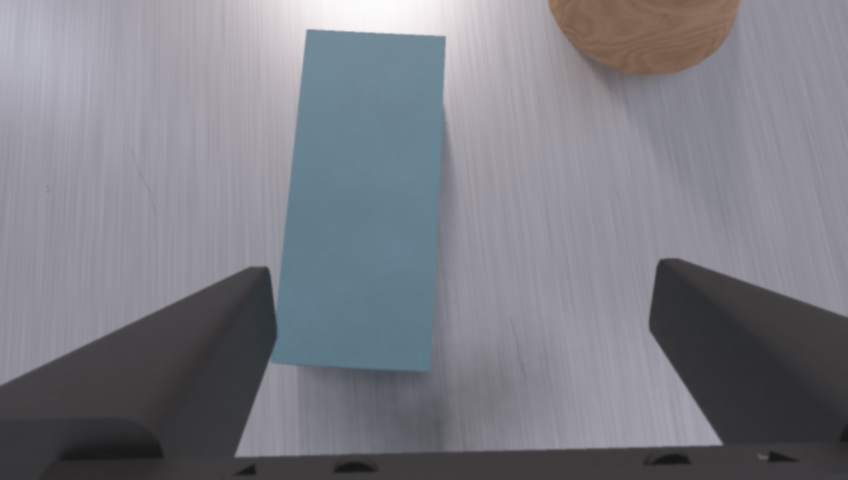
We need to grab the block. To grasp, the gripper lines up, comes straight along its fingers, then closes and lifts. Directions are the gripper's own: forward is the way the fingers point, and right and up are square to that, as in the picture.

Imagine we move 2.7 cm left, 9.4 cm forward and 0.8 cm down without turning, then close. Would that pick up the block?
Yes

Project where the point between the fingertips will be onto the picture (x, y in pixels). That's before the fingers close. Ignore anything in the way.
(367, 200)
